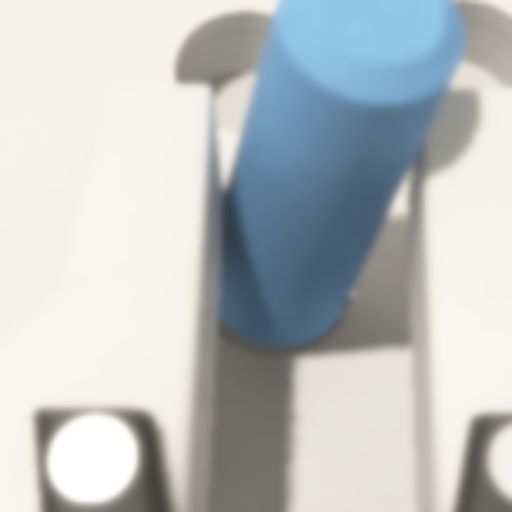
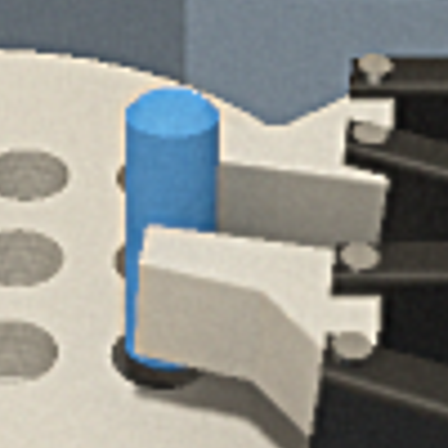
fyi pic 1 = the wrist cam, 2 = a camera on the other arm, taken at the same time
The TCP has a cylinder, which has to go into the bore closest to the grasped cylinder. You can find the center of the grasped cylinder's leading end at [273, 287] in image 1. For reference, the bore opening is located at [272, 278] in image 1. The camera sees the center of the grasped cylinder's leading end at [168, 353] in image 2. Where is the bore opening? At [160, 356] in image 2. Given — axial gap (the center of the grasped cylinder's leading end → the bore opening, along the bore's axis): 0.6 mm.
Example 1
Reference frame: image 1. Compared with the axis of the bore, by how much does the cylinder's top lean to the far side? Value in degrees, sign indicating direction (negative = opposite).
3

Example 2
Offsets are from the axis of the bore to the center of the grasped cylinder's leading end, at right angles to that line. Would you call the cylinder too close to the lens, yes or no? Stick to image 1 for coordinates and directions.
Yes

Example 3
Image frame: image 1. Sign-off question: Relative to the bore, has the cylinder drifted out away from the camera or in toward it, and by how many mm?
In toward the camera, 1.1 mm

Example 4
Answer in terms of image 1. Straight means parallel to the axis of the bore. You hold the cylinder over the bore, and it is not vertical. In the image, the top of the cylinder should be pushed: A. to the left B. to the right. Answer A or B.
A
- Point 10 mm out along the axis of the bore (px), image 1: [279, 222]
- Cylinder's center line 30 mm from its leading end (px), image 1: [352, 75]
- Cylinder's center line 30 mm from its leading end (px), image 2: [171, 154]
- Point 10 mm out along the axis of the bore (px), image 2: [163, 298]
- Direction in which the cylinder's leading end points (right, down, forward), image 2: [0.00, 0.90, 0.43]
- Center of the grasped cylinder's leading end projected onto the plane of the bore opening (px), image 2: [168, 356]
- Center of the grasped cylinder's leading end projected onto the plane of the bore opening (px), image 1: [273, 290]
